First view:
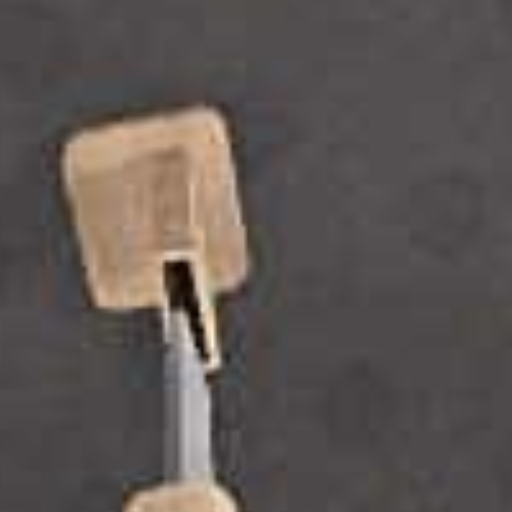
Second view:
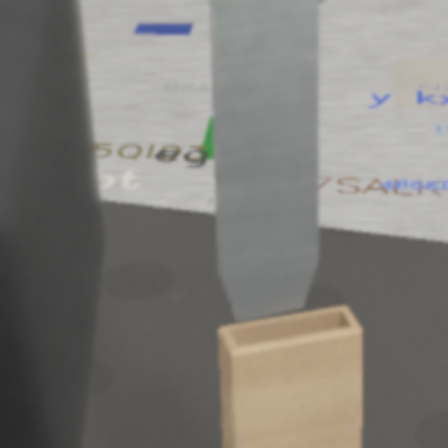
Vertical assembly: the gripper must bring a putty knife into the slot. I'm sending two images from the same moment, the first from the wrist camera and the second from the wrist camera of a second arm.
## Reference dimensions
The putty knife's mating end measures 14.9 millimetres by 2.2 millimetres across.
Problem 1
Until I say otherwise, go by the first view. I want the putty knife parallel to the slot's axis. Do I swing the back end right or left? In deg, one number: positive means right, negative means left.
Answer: 1
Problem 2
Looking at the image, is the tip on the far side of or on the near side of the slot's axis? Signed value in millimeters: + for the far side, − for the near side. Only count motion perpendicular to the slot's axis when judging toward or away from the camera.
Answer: 3.2
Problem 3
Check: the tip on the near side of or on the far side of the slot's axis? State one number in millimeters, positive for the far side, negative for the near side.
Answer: 3.2
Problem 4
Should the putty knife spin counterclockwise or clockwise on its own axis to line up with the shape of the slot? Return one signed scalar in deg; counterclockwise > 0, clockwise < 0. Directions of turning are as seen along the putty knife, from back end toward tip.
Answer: -5
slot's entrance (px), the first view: [185, 313]
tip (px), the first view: [189, 339]
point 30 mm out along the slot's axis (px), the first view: [190, 381]
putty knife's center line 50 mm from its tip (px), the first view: [189, 465]
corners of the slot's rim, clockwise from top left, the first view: [159, 263], [190, 257], [210, 362], [181, 368]
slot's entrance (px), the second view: [290, 328]
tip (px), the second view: [269, 312]
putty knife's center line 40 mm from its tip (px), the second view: [265, 59]
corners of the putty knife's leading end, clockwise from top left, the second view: [235, 318], [300, 304], [303, 307], [238, 321]
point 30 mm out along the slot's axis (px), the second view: [288, 146]
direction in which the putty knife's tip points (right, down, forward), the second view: [0.01, 0.90, 0.43]
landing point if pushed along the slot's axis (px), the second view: [269, 331]
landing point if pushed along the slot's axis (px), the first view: [188, 332]
